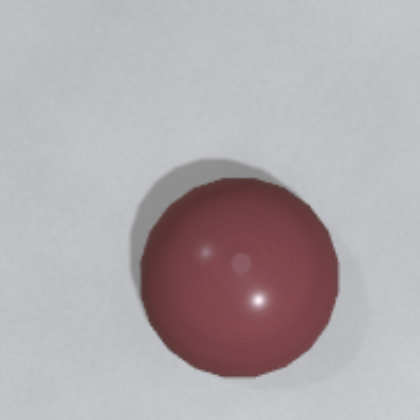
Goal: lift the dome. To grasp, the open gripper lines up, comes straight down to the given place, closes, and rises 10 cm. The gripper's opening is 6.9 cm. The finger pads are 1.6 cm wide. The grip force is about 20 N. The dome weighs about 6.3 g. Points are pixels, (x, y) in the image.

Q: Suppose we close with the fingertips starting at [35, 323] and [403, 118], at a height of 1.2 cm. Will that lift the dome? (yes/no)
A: no
